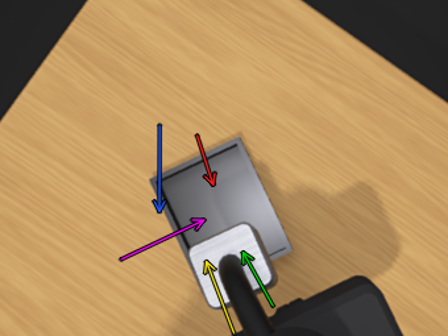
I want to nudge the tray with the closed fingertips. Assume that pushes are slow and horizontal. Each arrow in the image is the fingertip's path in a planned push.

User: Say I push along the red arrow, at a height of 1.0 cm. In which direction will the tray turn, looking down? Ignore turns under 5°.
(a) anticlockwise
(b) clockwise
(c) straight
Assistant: c
